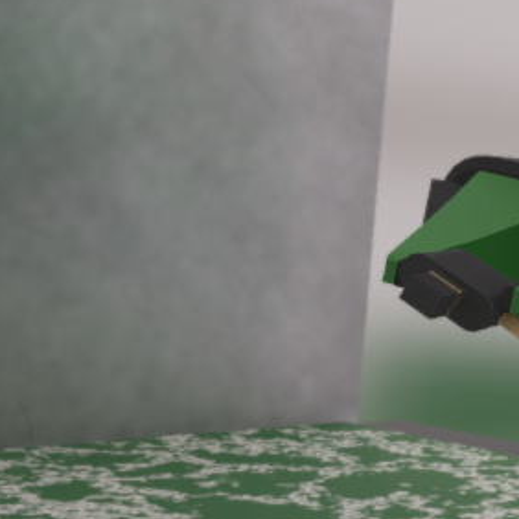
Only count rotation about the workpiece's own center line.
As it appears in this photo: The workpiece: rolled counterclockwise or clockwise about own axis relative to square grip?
clockwise

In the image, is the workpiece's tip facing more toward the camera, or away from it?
toward

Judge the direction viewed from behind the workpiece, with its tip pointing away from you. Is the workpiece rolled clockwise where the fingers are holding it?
no

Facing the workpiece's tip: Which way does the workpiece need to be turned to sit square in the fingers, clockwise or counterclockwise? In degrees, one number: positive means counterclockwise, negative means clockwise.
20.7
